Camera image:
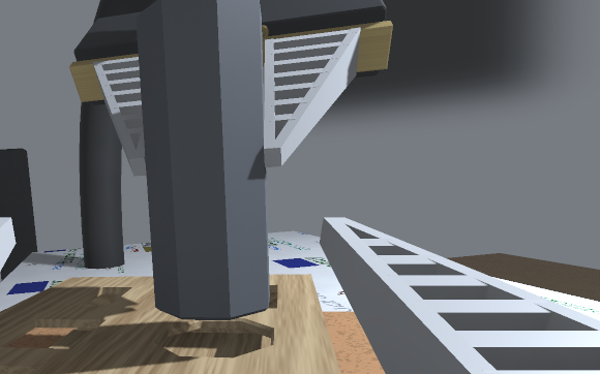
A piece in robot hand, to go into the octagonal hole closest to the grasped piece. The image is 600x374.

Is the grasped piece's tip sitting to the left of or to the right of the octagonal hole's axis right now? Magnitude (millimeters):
right, 0.1 mm
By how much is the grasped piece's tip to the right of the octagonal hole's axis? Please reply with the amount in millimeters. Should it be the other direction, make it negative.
0.1
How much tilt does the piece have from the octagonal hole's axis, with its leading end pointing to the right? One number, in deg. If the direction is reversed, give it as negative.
0
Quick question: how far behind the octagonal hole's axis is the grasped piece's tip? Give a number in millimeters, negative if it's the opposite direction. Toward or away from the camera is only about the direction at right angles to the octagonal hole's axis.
0.0
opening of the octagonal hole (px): [215, 335]
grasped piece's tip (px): [213, 304]
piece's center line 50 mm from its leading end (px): [206, 150]
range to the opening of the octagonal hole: 15.6 cm
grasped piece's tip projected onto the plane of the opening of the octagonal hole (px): [215, 335]
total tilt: 0°
